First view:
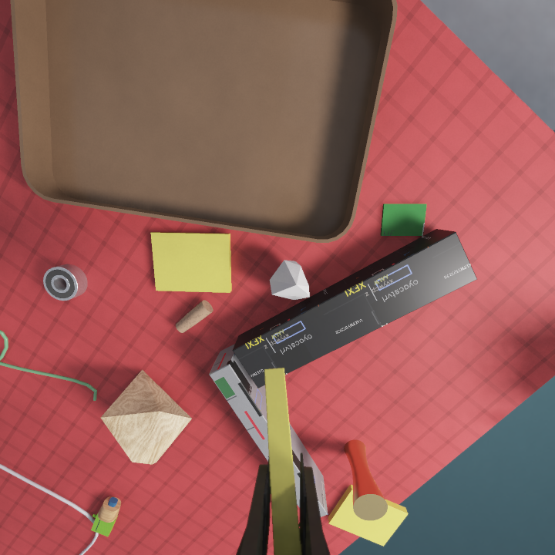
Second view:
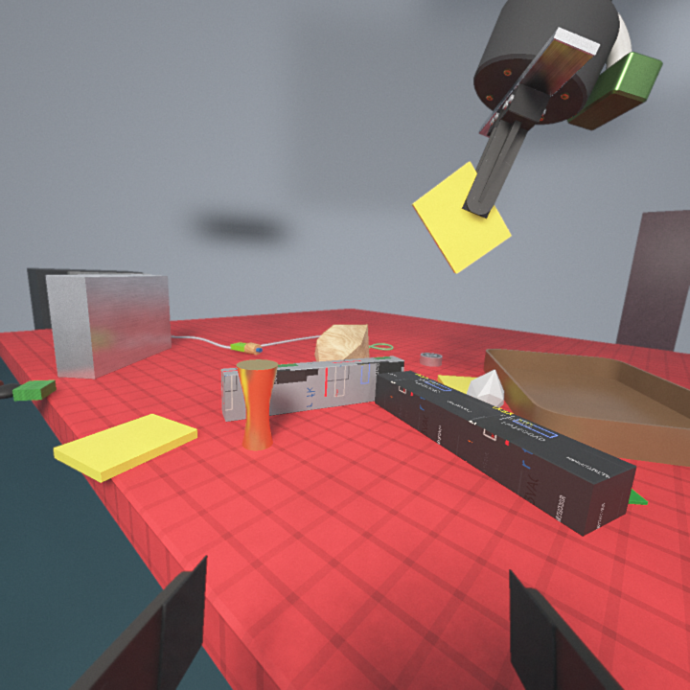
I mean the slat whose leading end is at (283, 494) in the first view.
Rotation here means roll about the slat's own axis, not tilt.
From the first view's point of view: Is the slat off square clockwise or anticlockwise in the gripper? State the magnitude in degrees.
Anticlockwise, 7.0°
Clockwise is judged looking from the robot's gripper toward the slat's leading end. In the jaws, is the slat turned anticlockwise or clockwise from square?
Anticlockwise
